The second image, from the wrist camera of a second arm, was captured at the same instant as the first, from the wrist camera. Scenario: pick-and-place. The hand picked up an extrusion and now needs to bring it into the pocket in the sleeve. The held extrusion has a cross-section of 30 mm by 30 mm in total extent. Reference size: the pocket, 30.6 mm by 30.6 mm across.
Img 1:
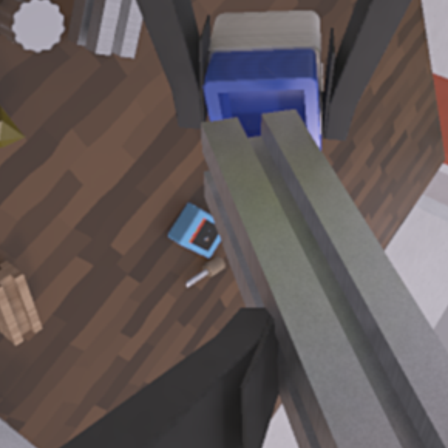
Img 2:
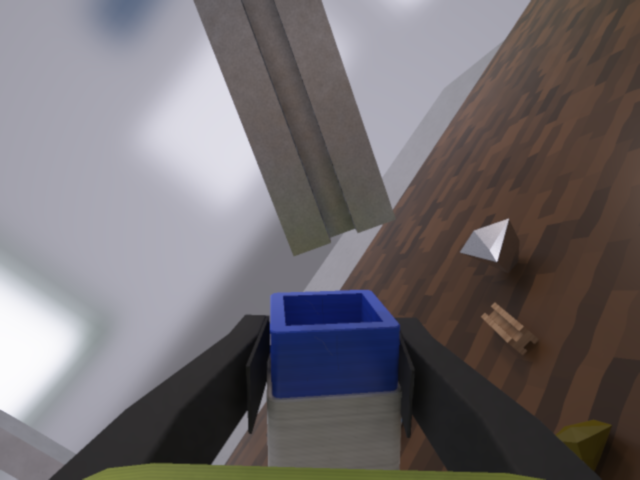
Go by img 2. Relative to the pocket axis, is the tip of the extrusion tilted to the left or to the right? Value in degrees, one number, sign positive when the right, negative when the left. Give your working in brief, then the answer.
Tip at (341, 229)
50 mm back along its center line: (283, 71)
If it were straight, that would be at (343, 60)
The difference has a component of 59.5 px to the left
At about 3.42 px/mm, that's 59.5 / 3.42 = 17.4 mm
Its back end leans asin(17.4 / 50) = 20° that way, so its tip points to the right
So: 20
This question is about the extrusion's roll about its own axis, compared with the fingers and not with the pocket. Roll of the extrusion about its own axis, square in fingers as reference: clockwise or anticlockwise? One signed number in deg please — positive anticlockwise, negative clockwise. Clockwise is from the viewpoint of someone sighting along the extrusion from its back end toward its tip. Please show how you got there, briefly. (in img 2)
Across its tip, its midline runs from (296, 246) to (387, 213)
Square in the fingers, that would run from (296, 247) to (385, 212)
So it's rolled about 8° clockwise
So: -8
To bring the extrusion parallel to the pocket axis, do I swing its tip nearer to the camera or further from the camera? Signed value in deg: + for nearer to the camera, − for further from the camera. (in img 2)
2
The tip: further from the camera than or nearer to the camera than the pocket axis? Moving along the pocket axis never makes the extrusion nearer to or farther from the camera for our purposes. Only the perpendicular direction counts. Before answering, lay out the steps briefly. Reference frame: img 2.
Img 2: tip at (341, 229), pocket at (328, 307)
Img 1: tip at (249, 154), pocket at (265, 126)
Let g be the gap along the axis, d the offset away from img 2's camera, and s the offset to the right in img 2
s ≈ 4.2 mm
In img 2 it looks 24.0 mm out along the axis: 0.95 g + 0.33 d - 0.01 s = 24.0
In img 1 it looks 9.5 mm out along the axis: 0.58 g + 0.81 d + 0.02 s = 9.5
Solving: g = 28.3 mm, d = -8.6 mm
So: nearer
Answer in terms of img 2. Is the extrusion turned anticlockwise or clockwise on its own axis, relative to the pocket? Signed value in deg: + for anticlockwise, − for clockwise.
-7
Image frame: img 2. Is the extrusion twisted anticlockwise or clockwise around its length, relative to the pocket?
clockwise
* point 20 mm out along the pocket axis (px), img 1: (262, 160)
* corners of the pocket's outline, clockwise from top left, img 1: (217, 92), (304, 89), (309, 157), (229, 160)
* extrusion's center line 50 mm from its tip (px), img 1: (302, 262)
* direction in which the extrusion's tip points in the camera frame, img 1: [-0.40, -0.62, 0.68]
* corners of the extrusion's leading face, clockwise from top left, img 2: (299, 237), (380, 208), (396, 219), (293, 256)
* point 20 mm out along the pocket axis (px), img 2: (328, 250)
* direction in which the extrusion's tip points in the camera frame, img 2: [0.35, 0.92, 0.17]
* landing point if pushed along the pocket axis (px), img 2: (340, 316)
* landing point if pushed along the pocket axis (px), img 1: (255, 105)
